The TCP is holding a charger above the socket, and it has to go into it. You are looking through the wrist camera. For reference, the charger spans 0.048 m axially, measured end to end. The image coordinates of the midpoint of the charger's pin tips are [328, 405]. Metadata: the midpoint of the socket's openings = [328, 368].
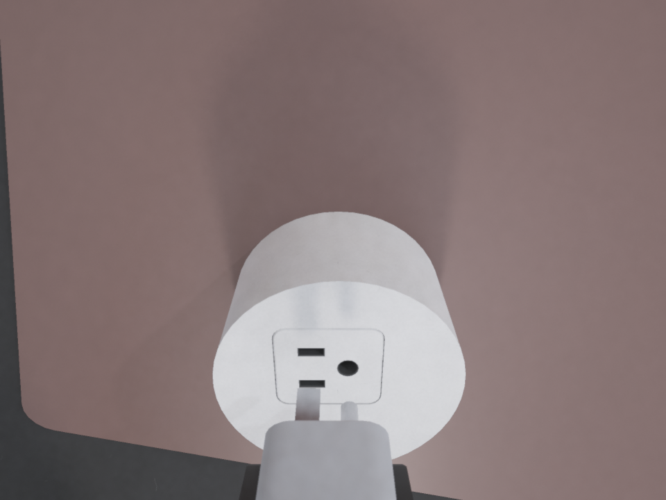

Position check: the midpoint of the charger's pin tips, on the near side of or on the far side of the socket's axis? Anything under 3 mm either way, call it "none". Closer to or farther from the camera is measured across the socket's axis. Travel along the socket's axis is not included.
none
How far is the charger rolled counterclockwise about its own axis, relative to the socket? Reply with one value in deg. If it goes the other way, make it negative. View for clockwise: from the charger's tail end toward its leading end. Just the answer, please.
0
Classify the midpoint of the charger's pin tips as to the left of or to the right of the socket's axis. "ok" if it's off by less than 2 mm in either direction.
ok
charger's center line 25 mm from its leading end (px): [326, 487]
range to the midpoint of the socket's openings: 15.7 cm
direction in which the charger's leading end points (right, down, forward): [0.00, -0.50, 0.87]
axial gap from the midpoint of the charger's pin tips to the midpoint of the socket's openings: 14.4 mm
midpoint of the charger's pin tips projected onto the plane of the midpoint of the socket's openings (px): [328, 369]
